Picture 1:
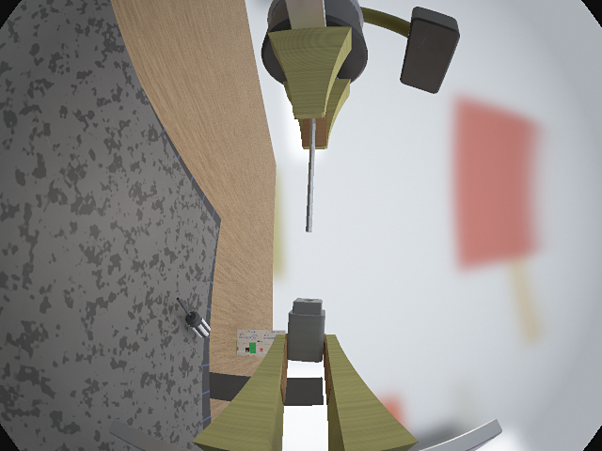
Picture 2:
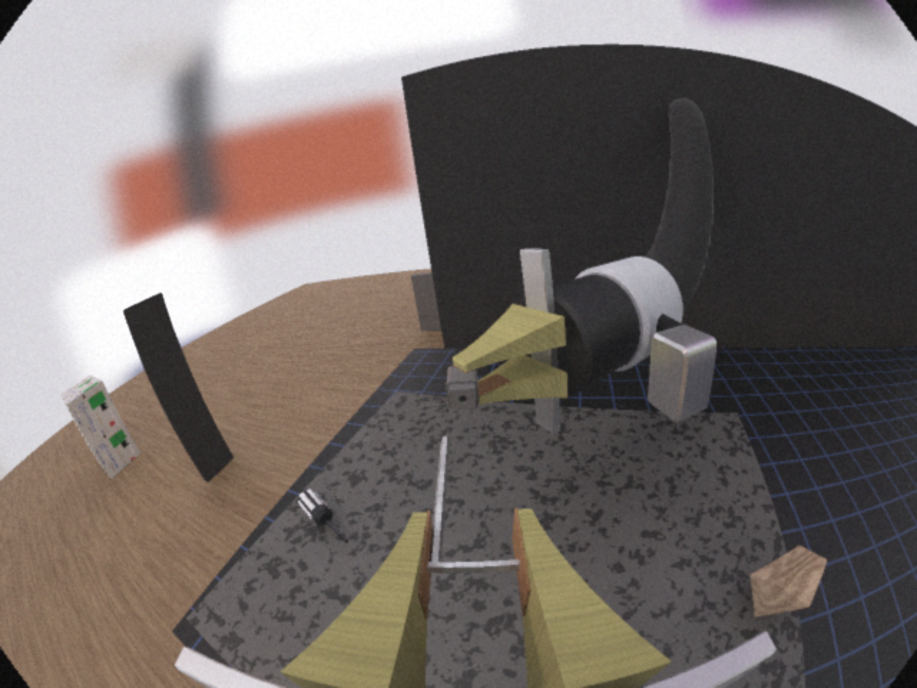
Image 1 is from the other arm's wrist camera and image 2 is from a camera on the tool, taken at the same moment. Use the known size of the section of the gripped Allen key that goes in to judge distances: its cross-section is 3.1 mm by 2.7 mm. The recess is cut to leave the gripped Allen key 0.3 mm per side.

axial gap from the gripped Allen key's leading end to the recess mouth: 29.0 mm
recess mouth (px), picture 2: [462, 399]
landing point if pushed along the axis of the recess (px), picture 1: [305, 297]
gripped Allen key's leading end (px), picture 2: [445, 439]
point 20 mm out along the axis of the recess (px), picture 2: [462, 422]
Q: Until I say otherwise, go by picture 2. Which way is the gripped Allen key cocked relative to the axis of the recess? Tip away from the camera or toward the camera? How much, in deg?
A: 0°
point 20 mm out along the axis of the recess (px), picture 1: [310, 251]
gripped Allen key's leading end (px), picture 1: [308, 232]
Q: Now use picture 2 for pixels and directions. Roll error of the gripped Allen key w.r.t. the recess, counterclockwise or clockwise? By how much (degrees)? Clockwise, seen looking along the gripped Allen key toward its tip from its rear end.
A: Hard to tell from this view: somewhere between 19° clockwise and 29° counterclockwise. I'd look again from closer, or from another side.
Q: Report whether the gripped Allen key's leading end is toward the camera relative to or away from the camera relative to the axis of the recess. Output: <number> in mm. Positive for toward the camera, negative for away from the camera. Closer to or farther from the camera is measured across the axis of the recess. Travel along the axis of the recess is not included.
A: -2.5
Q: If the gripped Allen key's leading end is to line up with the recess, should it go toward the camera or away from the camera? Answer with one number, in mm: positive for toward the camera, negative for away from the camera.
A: 2.5
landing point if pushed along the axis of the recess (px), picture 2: [448, 403]
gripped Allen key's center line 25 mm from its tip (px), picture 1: [311, 179]
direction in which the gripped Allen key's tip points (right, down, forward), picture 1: [-0.05, 0.98, -0.19]
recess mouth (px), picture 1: [308, 300]
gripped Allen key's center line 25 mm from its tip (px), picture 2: [441, 482]
